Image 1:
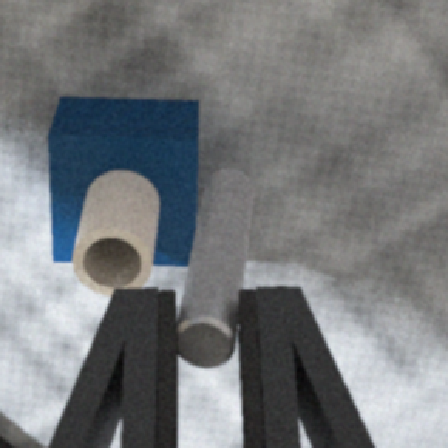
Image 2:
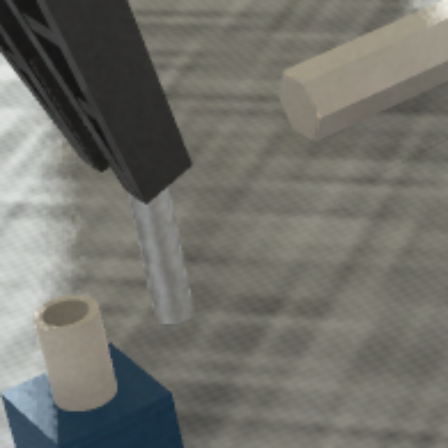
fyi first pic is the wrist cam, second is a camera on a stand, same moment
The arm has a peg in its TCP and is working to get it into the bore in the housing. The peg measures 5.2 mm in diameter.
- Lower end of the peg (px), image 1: (229, 189)
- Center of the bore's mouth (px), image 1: (112, 262)
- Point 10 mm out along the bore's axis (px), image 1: (102, 317)
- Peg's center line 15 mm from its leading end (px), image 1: (217, 264)
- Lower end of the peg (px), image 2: (175, 317)
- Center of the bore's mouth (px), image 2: (65, 312)
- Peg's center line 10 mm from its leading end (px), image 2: (160, 248)
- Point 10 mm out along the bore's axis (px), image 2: (49, 247)
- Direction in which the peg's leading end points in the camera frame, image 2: [0.16, 0.82, 0.55]
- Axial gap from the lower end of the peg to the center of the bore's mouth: 0.3 mm
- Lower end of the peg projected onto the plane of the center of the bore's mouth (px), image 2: (175, 319)
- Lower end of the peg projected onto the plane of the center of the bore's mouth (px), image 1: (229, 187)

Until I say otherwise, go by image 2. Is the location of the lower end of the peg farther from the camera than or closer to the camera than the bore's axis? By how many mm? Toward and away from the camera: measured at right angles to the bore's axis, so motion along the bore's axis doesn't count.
7.9 mm closer

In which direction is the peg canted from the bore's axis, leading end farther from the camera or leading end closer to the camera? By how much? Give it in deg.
5 degrees closer

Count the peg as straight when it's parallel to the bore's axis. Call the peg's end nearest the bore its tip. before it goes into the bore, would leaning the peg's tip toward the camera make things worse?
yes

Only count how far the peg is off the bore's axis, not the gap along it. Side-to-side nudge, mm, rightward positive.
-13.9 mm

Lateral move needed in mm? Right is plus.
-13.9 mm

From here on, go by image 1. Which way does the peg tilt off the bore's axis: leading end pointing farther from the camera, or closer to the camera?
Farther

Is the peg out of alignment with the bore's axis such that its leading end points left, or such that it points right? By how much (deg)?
4 degrees right

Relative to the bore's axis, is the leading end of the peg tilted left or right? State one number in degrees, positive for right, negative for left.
+4
